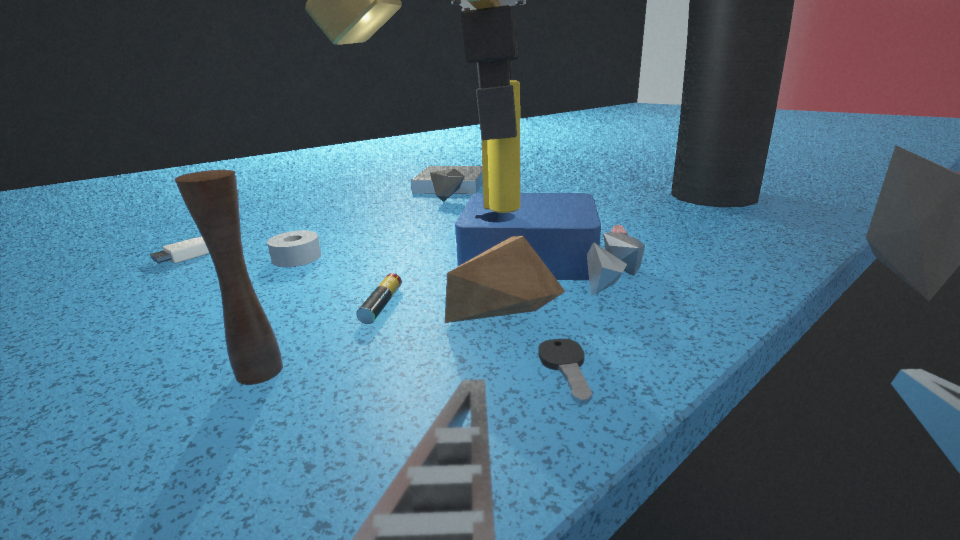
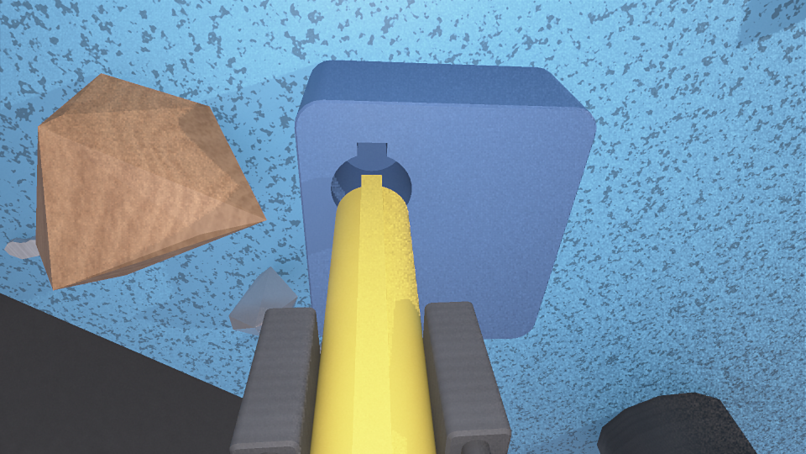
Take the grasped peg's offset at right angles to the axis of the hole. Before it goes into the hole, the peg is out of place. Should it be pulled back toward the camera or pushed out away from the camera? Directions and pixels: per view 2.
Pulled back
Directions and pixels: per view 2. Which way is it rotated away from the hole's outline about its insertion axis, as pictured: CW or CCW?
CCW
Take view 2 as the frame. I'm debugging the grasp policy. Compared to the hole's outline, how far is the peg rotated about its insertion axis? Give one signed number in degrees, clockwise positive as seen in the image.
-2°
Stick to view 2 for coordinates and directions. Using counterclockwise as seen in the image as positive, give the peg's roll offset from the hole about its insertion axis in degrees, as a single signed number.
2
